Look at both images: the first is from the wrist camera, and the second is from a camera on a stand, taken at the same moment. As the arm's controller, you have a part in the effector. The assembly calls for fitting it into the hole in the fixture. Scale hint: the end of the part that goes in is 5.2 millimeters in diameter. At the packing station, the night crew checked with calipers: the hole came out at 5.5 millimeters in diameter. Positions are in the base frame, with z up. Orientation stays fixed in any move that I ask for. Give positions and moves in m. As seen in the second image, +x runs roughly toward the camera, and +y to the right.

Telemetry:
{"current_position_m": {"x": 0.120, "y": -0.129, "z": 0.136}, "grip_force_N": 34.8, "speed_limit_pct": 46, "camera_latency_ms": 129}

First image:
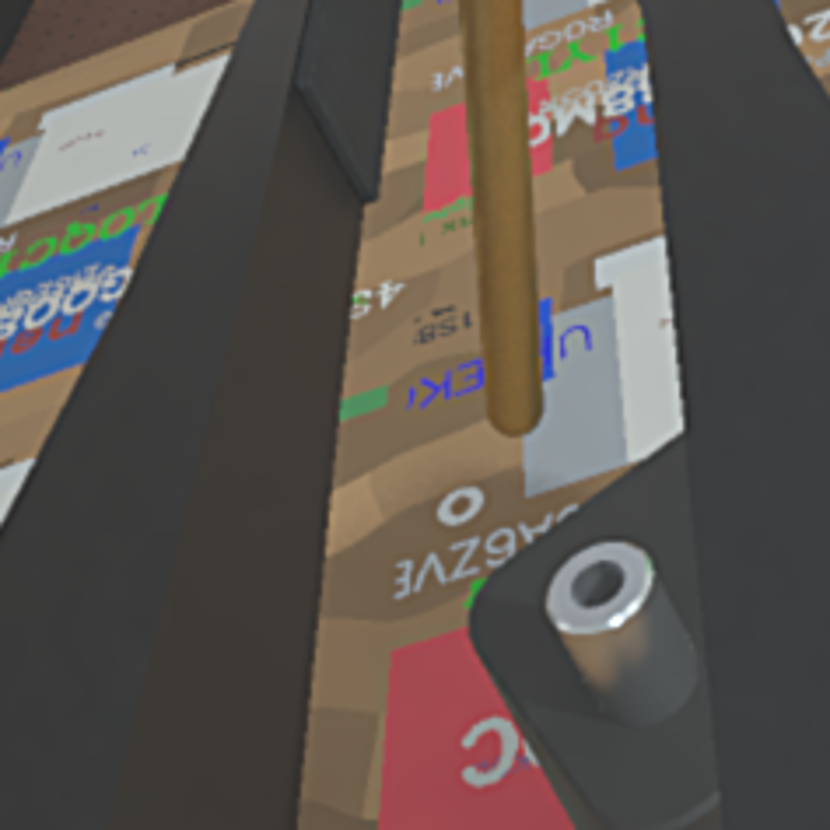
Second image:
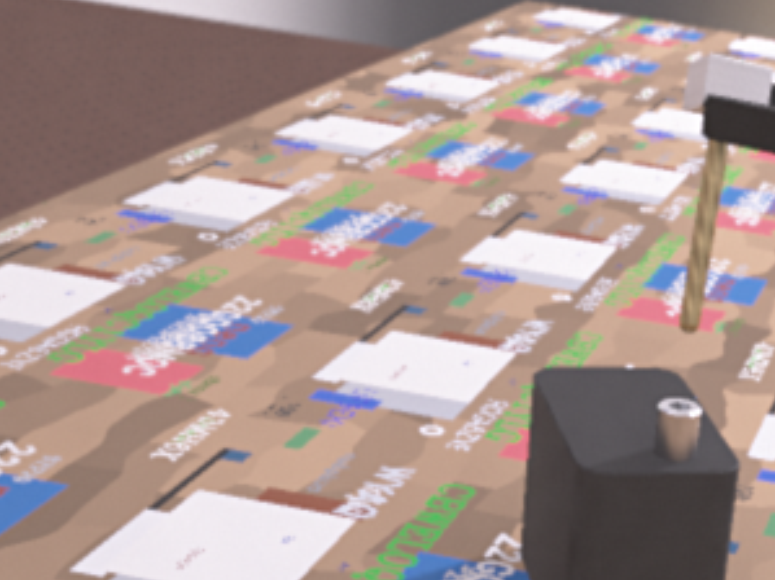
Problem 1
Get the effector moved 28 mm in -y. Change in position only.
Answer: {"x": 0.000, "y": -0.028, "z": 0.000}

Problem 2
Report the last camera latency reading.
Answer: 129 ms
